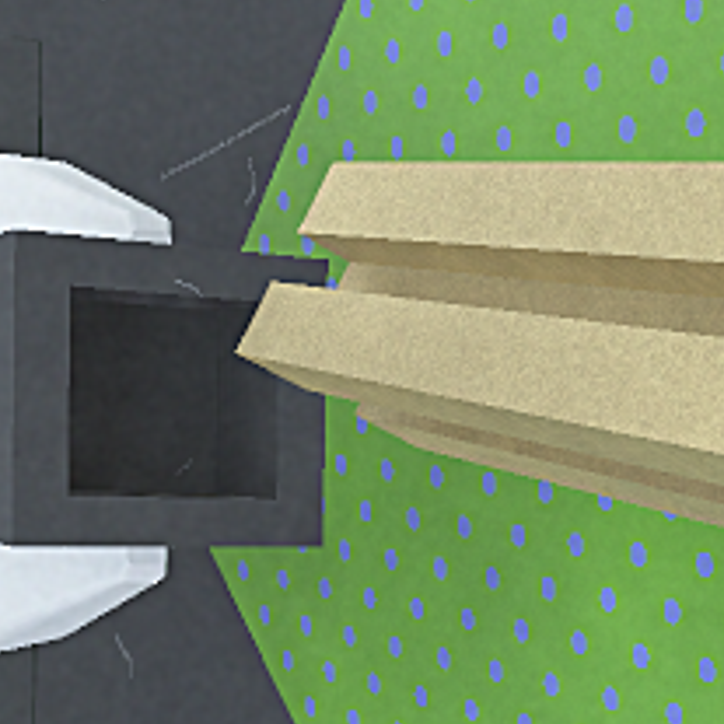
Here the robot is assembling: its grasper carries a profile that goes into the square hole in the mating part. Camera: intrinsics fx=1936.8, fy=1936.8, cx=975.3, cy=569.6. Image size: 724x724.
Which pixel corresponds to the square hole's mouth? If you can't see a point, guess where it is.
(177, 396)

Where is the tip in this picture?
(377, 309)

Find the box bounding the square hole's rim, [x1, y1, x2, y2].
[67, 285, 280, 499]

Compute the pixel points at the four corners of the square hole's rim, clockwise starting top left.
(70, 285), (280, 303), (276, 499), (67, 495)

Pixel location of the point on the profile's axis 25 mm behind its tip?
(495, 325)

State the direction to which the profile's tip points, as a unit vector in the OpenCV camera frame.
[-0.64, -0.16, 0.75]

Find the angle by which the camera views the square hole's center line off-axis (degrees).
17°

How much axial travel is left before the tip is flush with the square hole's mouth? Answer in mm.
29 mm

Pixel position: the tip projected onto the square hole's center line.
(278, 394)

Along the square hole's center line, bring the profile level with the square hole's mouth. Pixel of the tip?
(268, 320)

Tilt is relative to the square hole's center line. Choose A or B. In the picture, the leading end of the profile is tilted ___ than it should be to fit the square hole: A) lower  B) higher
B

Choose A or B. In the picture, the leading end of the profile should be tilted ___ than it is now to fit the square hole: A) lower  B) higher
A

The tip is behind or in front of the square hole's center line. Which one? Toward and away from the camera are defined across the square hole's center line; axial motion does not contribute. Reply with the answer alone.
behind

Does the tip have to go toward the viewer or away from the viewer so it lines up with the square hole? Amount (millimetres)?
toward, 10 mm

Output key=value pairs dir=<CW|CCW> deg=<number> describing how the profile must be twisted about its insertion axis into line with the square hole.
dir=CCW deg=24

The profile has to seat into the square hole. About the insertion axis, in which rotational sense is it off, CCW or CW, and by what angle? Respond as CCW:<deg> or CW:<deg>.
CW:24

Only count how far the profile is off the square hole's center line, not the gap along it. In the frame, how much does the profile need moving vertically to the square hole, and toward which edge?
7 mm, toward the bottom edge

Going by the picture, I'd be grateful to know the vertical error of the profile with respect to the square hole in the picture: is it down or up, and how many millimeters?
Up, 7 mm

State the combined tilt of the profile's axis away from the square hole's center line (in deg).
6°
